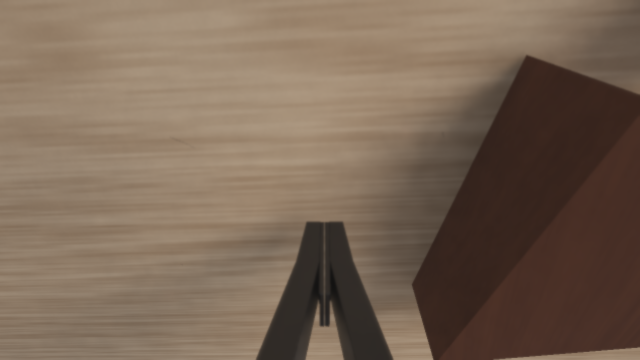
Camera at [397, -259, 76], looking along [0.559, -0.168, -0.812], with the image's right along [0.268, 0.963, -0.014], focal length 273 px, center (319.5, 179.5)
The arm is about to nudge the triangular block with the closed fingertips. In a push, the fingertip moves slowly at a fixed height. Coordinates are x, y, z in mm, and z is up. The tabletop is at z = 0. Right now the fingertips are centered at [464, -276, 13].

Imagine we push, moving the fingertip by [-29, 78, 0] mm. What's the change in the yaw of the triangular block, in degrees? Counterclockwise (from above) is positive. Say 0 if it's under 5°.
-25

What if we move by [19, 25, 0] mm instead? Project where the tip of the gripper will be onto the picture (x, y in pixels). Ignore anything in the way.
[407, 262]
